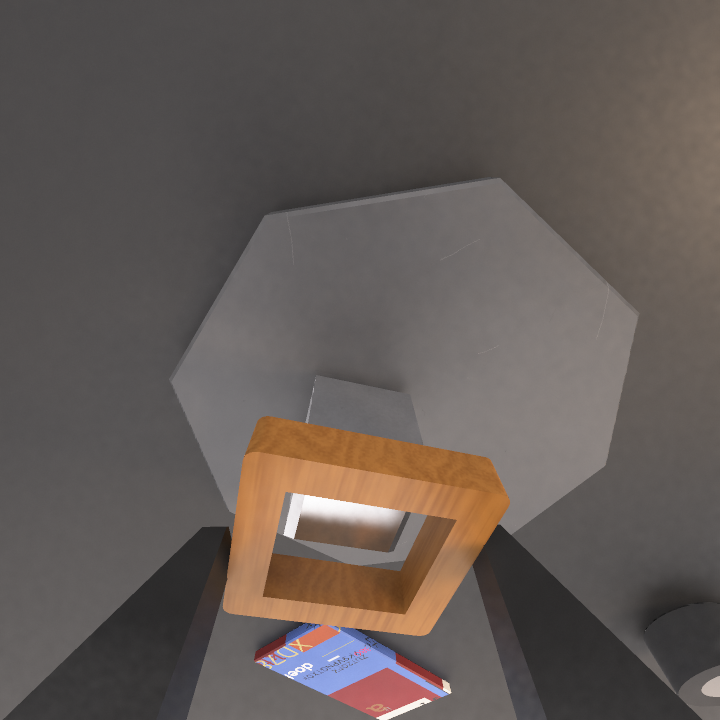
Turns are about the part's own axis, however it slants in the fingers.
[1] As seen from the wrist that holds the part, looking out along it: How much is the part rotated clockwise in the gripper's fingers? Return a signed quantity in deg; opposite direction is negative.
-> 14
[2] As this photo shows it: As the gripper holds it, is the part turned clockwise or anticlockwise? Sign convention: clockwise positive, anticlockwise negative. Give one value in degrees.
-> 14
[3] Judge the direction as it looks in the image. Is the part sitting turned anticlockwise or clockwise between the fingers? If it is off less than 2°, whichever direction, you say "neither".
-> clockwise
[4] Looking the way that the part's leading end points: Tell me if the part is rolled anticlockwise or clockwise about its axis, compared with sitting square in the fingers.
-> clockwise
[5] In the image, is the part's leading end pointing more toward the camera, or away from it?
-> away
